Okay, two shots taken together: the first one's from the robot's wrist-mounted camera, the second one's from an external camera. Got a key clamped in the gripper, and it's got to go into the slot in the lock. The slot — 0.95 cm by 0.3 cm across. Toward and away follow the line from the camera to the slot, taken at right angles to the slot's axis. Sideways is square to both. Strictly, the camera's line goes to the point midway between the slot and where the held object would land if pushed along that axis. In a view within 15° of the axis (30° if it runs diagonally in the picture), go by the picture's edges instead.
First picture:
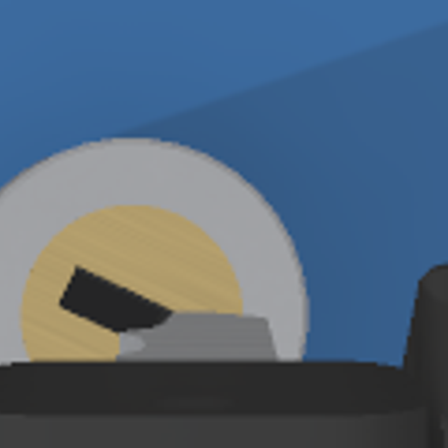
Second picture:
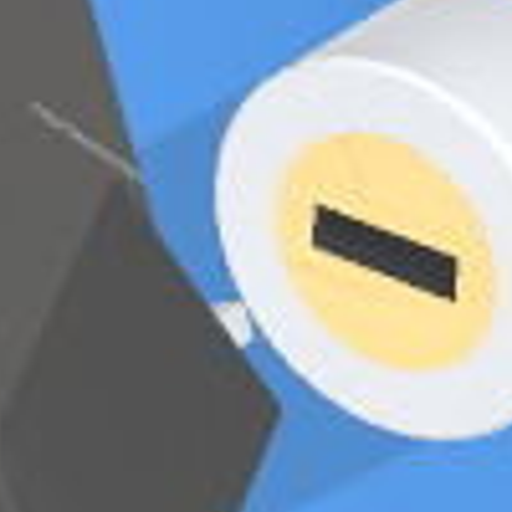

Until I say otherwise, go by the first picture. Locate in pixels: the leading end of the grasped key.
[194, 330]

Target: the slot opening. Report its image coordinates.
[132, 316]

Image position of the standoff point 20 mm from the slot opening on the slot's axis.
[163, 329]

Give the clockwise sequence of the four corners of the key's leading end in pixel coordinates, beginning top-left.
[172, 312], [215, 312], [215, 348], [172, 348]

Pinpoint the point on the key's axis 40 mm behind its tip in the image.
[194, 421]

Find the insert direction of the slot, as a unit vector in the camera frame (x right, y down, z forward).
[-0.12, 0.02, 0.99]

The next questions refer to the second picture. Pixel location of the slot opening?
[384, 252]

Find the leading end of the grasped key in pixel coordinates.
[228, 321]

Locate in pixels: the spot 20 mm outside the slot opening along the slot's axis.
[177, 386]

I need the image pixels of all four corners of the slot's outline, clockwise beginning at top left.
[314, 202], [458, 257], [455, 303], [312, 246]

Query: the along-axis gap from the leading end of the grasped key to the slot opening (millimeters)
11.2 mm

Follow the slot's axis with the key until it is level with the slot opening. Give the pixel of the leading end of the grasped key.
[342, 247]

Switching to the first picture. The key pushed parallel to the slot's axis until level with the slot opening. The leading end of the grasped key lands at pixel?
[174, 323]

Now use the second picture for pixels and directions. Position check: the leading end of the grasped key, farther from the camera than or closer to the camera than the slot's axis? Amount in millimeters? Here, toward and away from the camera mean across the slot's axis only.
Farther, 2.4 mm

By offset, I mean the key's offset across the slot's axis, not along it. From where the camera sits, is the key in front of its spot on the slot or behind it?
behind

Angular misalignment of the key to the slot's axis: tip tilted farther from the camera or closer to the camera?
Farther

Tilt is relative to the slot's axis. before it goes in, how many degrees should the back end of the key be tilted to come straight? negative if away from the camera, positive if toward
-7°

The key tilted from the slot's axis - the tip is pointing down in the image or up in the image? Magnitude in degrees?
Down, 1°

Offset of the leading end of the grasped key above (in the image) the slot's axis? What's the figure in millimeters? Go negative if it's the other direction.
1.5

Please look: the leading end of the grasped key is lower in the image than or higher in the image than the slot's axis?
Higher

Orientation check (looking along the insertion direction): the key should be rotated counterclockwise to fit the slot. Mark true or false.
False

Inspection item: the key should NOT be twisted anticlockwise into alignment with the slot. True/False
True
